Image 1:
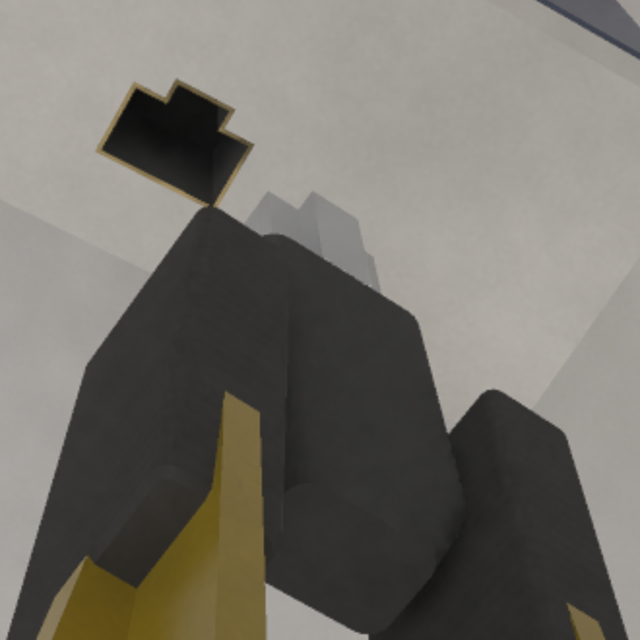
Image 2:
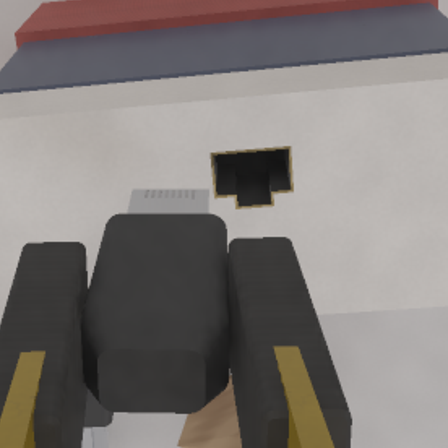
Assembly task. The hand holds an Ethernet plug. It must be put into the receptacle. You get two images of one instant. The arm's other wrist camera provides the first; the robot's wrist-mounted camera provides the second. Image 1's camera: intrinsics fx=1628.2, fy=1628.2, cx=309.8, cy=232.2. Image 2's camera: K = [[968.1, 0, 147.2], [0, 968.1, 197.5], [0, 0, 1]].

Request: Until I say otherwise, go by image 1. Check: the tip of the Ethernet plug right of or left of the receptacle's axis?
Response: right

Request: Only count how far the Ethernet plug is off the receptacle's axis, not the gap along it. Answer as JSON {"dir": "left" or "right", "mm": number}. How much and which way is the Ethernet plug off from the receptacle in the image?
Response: {"dir": "right", "mm": 11.3}

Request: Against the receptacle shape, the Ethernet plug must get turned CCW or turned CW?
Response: CCW

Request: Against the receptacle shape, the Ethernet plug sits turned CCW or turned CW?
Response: CW

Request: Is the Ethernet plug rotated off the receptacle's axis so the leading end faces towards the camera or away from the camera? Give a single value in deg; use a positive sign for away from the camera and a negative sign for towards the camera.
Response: 0.0

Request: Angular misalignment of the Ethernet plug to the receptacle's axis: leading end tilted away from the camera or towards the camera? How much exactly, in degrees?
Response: 0.0°

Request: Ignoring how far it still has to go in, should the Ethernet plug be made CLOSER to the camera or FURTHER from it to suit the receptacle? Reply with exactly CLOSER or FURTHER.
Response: CLOSER

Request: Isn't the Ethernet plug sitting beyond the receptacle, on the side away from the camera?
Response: Yes
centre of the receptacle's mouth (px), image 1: (174, 147)
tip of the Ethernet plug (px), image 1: (300, 250)
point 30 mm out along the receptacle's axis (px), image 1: (167, 280)
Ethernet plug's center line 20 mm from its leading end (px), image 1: (312, 352)
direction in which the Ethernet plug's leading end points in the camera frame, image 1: [-0.06, -0.39, 0.92]
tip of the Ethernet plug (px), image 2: (171, 208)
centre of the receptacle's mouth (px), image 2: (252, 172)
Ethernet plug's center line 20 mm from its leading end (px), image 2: (164, 265)
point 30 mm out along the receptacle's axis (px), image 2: (260, 249)
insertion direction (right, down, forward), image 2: [0.06, -0.37, 0.93]
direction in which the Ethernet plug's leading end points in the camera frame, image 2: [0.06, -0.37, 0.93]
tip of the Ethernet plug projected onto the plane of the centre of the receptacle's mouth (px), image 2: (174, 182)
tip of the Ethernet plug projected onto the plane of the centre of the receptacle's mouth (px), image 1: (294, 202)

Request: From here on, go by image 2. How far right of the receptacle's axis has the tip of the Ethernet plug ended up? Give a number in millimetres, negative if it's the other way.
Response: -12.7

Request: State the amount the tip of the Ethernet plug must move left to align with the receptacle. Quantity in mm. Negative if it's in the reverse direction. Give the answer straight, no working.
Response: -12.7
